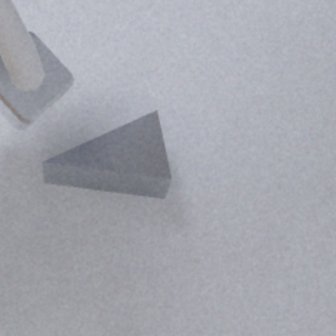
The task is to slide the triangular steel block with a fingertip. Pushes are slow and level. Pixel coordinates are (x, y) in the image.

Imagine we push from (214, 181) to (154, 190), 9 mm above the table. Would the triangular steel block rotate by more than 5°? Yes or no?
Yes
